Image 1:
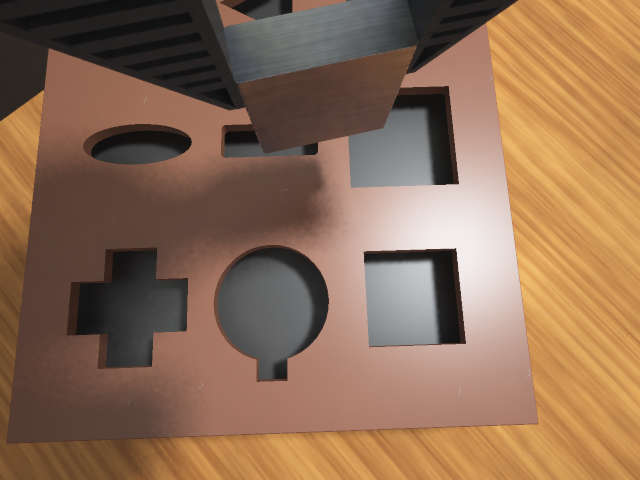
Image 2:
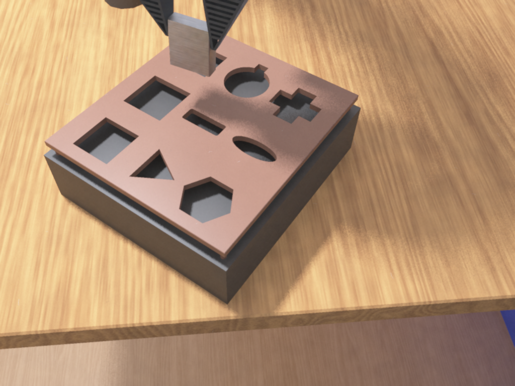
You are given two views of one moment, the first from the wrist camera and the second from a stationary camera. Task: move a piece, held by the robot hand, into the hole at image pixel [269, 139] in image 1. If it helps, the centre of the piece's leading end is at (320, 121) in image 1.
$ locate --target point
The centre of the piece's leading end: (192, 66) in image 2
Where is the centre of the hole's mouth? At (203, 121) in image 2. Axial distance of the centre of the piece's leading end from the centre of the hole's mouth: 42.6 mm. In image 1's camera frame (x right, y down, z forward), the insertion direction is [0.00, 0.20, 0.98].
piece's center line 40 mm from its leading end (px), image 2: (191, 25)
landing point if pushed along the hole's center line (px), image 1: (320, 171)

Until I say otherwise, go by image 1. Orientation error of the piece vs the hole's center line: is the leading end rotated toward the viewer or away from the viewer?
away

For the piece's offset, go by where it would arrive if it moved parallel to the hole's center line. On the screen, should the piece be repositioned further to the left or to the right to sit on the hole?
It should be repositioned further to the left.

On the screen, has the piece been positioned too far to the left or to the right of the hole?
It has been positioned too far to the right.
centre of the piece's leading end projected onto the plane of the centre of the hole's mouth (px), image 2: (196, 103)

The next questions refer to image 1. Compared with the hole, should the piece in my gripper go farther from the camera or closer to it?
It should go farther from the camera.

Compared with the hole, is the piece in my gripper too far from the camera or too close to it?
It's too close to the camera.
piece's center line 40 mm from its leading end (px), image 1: (320, 44)
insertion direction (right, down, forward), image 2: [-0.02, 0.61, 0.79]
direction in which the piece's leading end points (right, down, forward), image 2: [-0.07, 0.66, 0.75]
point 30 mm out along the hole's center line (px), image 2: (202, 96)
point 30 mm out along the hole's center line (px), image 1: (259, 101)

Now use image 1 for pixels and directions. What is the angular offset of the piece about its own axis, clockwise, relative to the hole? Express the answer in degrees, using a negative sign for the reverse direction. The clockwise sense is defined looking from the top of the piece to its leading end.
-11

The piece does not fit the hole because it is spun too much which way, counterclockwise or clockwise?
counterclockwise
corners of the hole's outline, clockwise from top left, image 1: (221, 125), (317, 122), (318, 154), (220, 157)

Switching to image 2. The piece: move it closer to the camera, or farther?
Closer

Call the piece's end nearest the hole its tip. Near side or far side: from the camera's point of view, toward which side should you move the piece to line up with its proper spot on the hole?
Near side

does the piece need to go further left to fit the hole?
no
